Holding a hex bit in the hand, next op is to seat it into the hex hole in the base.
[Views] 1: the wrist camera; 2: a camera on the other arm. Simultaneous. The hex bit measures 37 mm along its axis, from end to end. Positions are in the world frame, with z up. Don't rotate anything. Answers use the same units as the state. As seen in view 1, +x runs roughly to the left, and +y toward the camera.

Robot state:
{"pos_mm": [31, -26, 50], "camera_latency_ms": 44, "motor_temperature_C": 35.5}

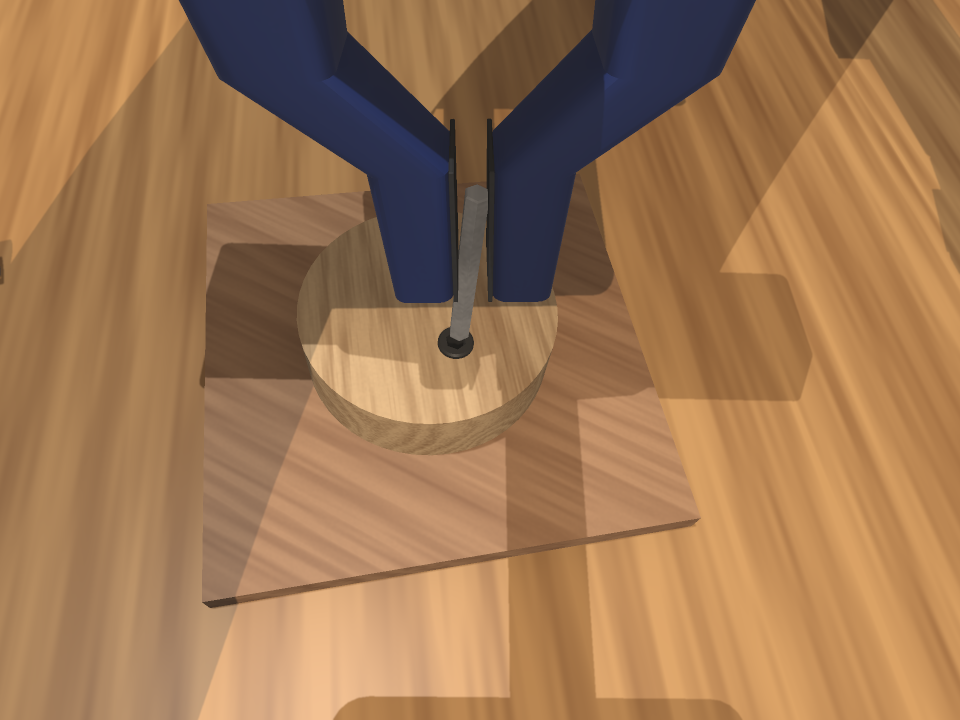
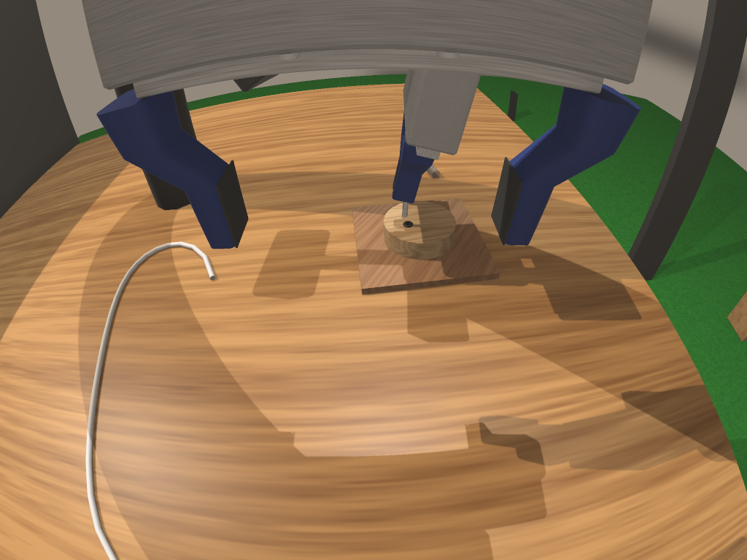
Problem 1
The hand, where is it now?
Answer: [31, -26, 50]
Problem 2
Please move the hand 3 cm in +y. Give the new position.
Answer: [31, 4, 50]
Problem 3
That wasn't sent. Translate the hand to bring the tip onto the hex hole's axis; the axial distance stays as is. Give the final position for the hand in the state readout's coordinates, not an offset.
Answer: [31, -29, 50]
